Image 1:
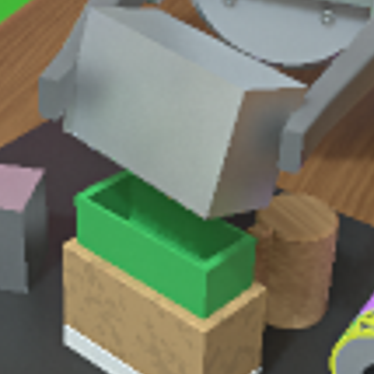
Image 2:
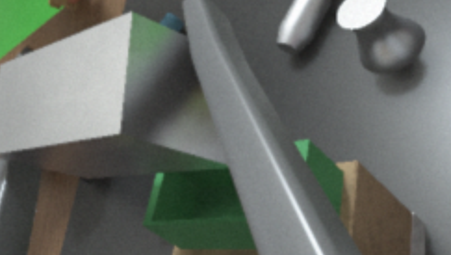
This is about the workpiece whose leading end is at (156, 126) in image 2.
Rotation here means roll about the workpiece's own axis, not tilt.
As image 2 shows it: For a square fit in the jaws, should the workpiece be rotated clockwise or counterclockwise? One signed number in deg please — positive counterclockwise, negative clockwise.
25

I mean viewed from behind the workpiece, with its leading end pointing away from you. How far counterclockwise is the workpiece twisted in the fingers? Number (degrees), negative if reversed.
-25

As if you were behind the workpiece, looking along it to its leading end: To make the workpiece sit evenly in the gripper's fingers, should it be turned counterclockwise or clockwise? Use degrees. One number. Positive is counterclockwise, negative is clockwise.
25

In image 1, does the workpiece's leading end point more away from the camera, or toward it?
away

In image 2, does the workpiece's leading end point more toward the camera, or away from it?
away
